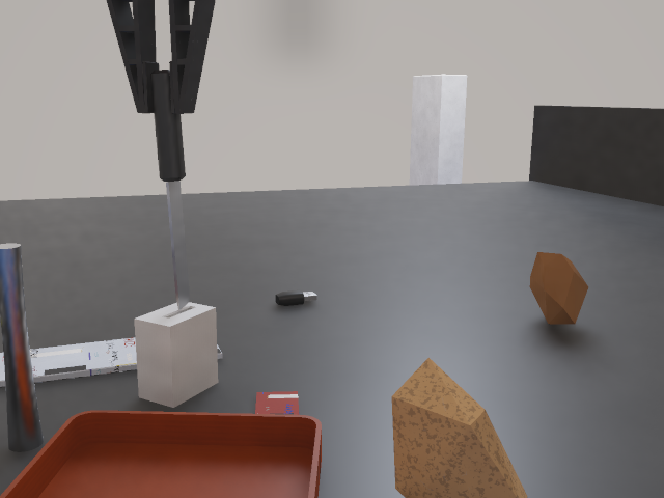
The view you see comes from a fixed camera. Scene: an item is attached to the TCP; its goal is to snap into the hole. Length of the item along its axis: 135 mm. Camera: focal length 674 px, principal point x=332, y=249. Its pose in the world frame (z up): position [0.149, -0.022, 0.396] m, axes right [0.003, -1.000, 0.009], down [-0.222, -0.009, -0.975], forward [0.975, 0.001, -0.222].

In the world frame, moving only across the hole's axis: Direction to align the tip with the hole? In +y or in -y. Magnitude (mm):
1.7 mm +y
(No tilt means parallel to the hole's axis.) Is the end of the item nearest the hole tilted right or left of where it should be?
right
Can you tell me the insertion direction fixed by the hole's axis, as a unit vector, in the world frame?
[0.00, 0.00, -1.00]
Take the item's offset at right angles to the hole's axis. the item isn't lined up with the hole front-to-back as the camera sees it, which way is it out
back, away from the camera
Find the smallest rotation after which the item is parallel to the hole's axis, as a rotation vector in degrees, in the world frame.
[3, -2, 0]
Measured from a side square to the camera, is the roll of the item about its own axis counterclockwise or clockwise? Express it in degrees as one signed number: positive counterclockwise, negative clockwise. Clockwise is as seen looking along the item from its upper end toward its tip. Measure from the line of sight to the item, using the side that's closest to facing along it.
-19
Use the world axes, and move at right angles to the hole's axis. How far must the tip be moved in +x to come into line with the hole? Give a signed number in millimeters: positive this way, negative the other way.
-4.7
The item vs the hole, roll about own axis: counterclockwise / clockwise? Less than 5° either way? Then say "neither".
counterclockwise
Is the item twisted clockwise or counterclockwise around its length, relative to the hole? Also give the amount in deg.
24° counterclockwise
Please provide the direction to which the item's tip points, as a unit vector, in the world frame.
[-0.03, -0.05, -1.00]
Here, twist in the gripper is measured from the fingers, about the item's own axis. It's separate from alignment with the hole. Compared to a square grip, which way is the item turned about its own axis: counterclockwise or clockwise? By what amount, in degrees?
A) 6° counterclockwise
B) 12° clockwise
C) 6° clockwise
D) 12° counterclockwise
A
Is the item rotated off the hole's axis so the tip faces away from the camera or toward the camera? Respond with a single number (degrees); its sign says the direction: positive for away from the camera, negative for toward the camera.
-3
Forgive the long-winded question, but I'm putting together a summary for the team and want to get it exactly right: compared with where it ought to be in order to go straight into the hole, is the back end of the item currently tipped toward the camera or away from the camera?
Away
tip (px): x=183, y=306
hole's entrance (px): x=179, y=311
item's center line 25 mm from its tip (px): x=180, y=264
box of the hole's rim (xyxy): [163, 306, 194, 317]
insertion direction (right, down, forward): [-0.01, 0.98, 0.22]
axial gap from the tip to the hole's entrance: 1.9 mm
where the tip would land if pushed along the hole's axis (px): x=184, y=309
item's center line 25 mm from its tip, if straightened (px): x=182, y=265
